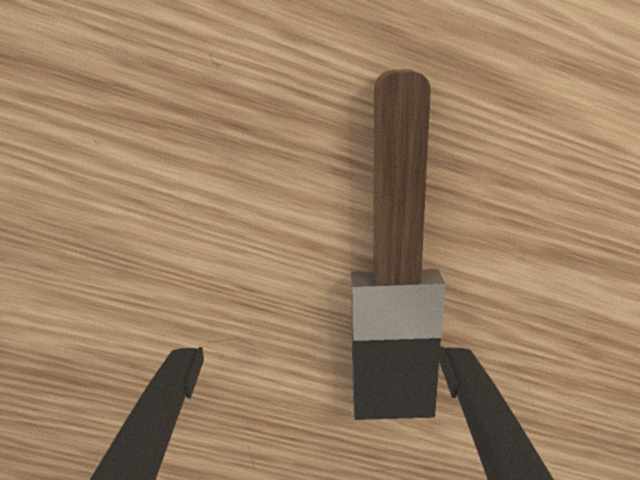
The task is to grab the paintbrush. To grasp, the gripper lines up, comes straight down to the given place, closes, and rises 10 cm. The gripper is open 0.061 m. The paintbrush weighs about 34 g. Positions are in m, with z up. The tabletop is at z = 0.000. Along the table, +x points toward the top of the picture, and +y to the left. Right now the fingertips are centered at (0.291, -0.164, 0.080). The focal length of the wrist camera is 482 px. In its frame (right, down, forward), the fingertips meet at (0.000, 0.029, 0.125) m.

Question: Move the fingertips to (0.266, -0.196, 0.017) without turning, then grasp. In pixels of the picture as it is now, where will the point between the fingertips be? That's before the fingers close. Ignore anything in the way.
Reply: (400, 306)

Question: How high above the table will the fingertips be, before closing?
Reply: 0.017 m

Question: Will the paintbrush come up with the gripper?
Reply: No.
